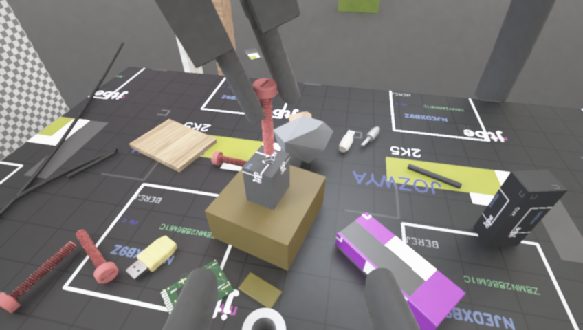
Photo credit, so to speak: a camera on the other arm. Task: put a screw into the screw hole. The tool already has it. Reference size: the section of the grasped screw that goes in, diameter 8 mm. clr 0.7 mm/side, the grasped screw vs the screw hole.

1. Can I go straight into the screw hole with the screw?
Yes. It's lined up and straight, so guide it straight in.
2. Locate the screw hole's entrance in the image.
(269, 160)
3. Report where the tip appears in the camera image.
(269, 152)
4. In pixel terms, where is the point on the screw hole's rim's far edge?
(269, 156)
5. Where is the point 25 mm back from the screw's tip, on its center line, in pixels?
(267, 124)
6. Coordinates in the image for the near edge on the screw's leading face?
(269, 155)
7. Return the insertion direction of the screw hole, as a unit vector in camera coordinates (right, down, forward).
[0.00, 0.74, 0.68]
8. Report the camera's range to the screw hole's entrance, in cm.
23.3 cm
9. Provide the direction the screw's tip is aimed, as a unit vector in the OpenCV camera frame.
[0.00, 0.74, 0.68]
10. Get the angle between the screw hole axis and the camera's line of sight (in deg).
49°
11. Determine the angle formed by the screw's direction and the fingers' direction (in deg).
18°
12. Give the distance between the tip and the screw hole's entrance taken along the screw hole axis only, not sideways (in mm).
8 mm
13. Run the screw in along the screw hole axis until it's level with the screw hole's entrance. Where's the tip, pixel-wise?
(269, 160)
